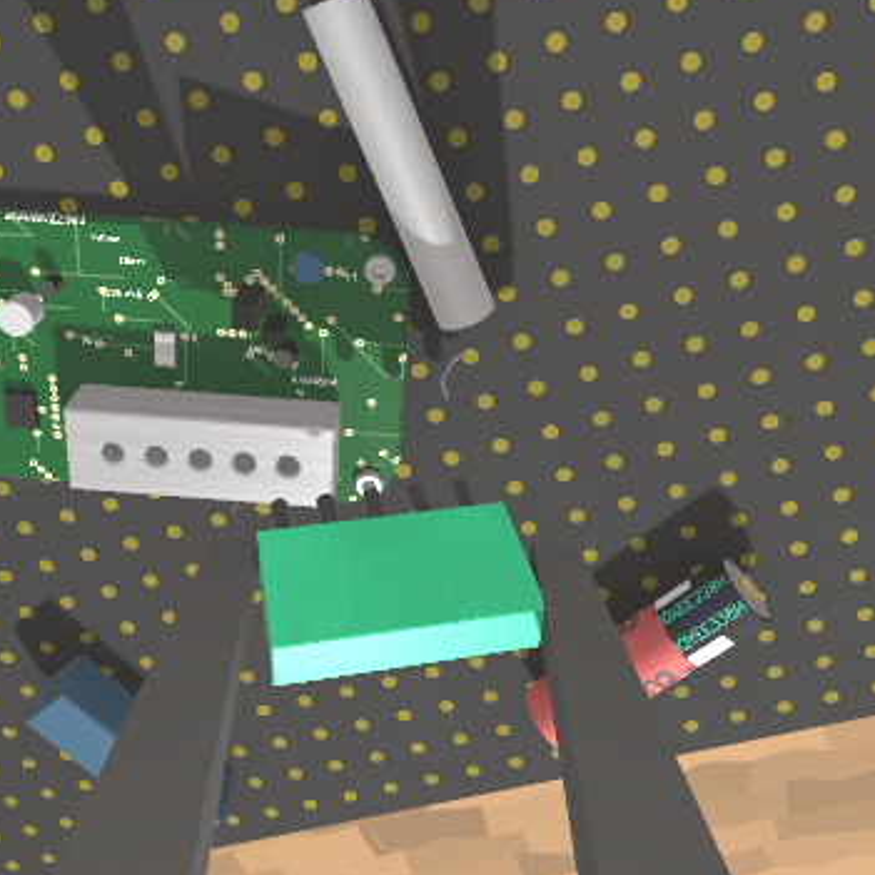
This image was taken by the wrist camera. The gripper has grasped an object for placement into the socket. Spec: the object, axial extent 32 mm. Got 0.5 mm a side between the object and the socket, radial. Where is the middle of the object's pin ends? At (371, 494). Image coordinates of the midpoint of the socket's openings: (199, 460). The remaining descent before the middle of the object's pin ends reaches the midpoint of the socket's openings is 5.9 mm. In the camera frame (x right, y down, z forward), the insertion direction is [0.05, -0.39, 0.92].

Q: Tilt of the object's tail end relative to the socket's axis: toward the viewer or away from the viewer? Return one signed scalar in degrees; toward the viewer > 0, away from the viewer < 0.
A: -7

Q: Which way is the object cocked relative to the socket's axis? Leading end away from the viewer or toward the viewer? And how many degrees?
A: 7° toward

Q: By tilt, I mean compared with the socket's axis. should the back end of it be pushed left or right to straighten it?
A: left

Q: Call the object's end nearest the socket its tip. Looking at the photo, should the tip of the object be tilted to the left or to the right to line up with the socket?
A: To the right.
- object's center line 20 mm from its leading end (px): (394, 584)
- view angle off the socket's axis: 34°
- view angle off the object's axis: 46°
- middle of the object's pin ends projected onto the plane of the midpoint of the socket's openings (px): (373, 476)
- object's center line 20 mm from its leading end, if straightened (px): (361, 566)
